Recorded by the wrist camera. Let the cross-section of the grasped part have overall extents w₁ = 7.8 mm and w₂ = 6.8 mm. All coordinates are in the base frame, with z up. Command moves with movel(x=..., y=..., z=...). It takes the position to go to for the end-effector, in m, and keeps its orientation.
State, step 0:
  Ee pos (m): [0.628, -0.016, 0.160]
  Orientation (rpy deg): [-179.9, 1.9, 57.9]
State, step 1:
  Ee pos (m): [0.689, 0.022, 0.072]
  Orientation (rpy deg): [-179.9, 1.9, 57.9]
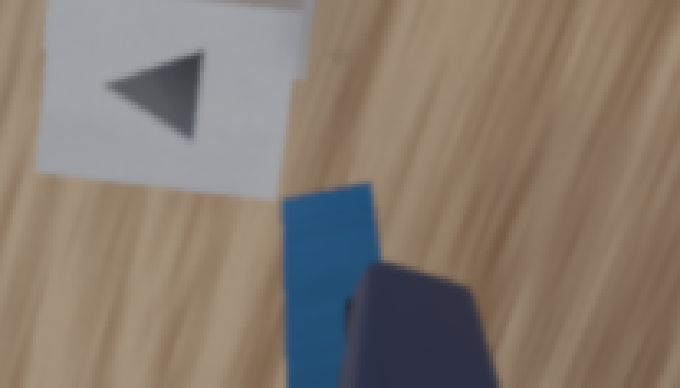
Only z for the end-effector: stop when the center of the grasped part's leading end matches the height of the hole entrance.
movel(x=0.689, y=0.022, z=0.060)
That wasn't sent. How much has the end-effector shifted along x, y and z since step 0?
[0.061, 0.038, -0.088]
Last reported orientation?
[-179.9, 1.9, 57.9]
